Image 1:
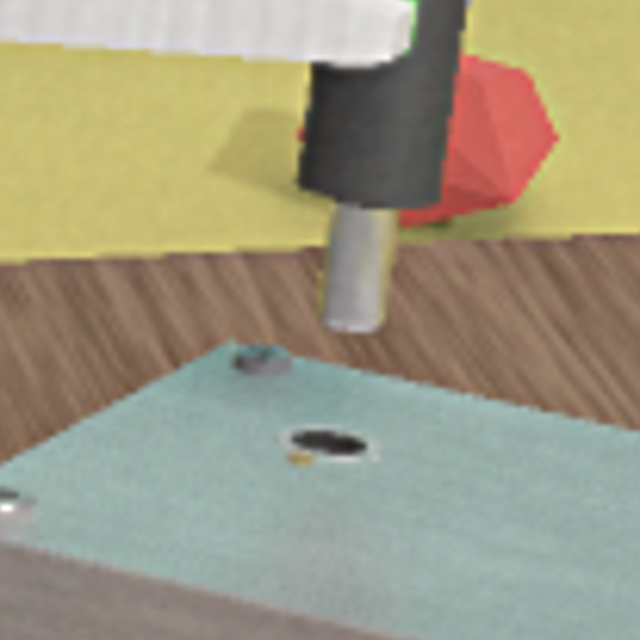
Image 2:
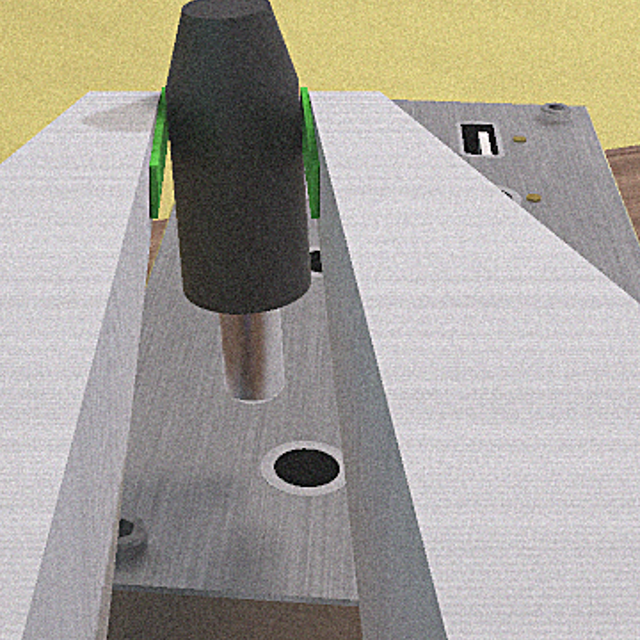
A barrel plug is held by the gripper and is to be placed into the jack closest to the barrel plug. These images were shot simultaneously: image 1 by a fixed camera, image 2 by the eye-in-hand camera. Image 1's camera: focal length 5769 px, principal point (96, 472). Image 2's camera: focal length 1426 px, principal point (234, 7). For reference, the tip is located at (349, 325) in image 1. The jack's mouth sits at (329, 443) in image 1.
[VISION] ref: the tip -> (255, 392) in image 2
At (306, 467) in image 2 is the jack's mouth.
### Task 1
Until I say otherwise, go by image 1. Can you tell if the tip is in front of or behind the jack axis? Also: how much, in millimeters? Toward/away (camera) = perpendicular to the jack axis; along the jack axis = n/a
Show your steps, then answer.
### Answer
Image 1: tip at (349, 325), jack at (329, 443)
Image 2: tip at (255, 392), jack at (306, 467)
Let g be the gap along the axis, d the offset away from image 1's camera, and s the offset to the right in image 1
s ≈ 0.5 mm
In image 1 it looks 9.5 mm out along the axis: 0.96 g + 0.3 d = 9.5
In image 2 it looks -4.8 mm across the axis (right is positive): -0.95 d - 0.32 s = -4.8
Solving: g = 8.4 mm, d = 4.9 mm
Final answer: 4.9 mm behind
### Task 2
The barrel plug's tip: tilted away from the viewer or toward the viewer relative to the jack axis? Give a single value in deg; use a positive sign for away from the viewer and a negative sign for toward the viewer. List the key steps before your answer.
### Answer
Tip at (349, 325)
20 mm back along its center line: (383, 80)
If it were straight, that would be at (377, 83)
The difference has a component of 4.1 px away from the viewer
At about 2.98 px/mm, that's 4.1 / 2.98 = 1.4 mm
Its tail end leans asin(1.4 / 20) = 4° that way, so its tip points toward the viewer
Final answer: -4
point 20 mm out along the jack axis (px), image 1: (356, 201)
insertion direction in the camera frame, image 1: [-0.10, 0.95, 0.30]
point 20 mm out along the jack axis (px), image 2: (309, 273)
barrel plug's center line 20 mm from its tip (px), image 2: (239, 189)
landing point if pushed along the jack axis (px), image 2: (255, 472)
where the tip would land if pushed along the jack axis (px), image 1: (337, 426)
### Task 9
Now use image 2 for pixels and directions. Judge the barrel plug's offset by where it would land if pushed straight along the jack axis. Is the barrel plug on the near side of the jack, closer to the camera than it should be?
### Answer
Yes
